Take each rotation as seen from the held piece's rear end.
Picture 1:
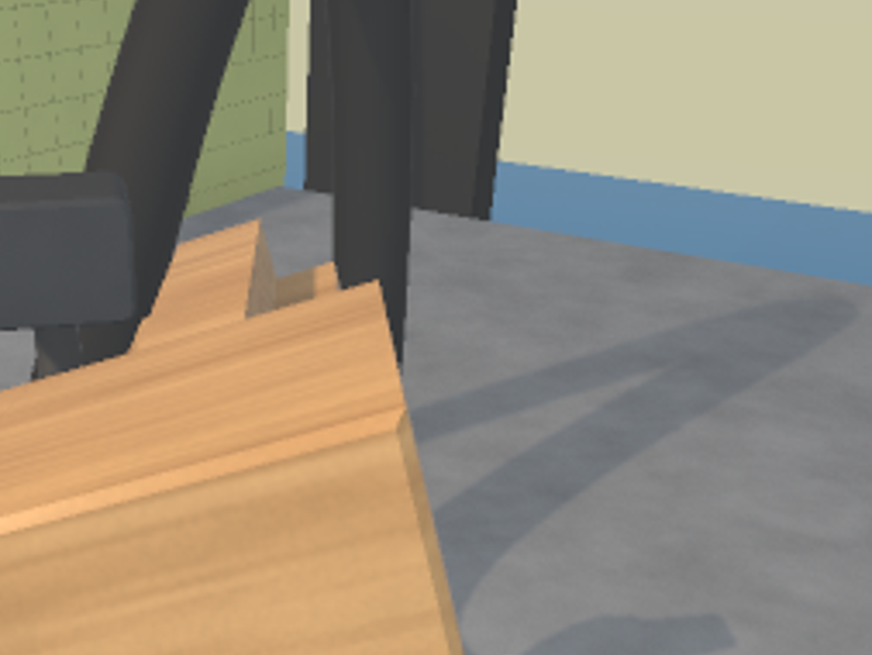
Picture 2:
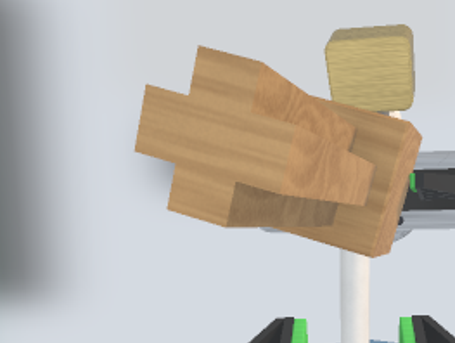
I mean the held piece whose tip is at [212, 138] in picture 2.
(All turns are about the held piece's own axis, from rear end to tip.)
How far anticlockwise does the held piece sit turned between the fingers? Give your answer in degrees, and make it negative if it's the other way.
+17
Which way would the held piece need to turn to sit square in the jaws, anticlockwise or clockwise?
clockwise
